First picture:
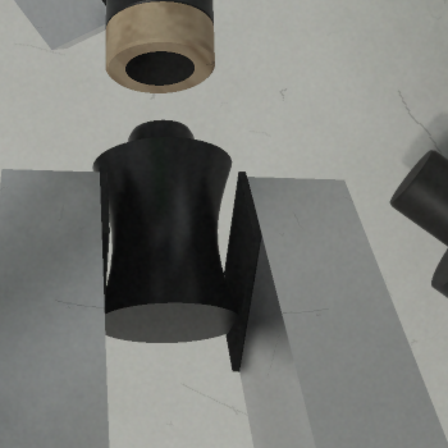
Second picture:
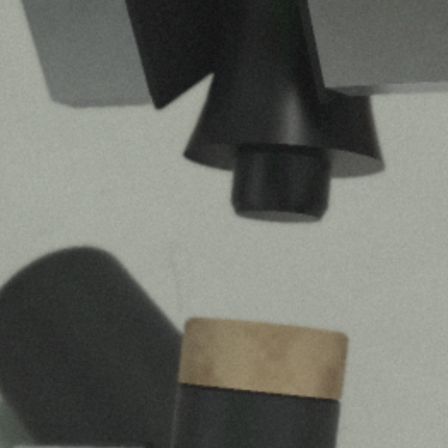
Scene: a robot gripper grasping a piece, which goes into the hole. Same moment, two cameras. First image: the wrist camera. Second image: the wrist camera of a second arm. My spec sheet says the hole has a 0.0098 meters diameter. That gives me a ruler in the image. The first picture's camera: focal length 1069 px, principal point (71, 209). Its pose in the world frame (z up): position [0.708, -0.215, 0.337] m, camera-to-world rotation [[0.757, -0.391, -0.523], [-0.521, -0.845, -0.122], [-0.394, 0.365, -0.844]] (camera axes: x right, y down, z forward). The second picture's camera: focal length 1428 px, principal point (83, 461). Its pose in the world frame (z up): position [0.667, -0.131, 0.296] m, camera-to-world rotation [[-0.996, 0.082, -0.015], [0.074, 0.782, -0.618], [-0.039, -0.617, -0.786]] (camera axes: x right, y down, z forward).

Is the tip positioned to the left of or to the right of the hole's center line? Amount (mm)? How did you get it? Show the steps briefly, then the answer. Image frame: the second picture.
Tip at (278, 217), hole at (266, 325)
Gap along the axis ≈ 10.1 mm
Pushed straight in, it lands at (265, 325)
Its miss has a component of 1.1 px to the left
Scale that way ≈ 10.73 px/mm
Offset = 1.1 / 10.73 = 0.1 mm
Final answer: Left, 0.1 mm
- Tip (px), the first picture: (160, 133)
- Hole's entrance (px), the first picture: (160, 68)
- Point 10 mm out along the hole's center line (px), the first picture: (160, 132)
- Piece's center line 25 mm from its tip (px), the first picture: (167, 308)
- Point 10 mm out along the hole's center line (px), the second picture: (278, 218)
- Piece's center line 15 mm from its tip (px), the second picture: (293, 54)
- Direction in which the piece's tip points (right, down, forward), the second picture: [-0.09, 0.99, 0.05]
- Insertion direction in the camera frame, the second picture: [-0.11, 0.99, 0.07]
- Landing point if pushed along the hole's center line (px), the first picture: (160, 68)
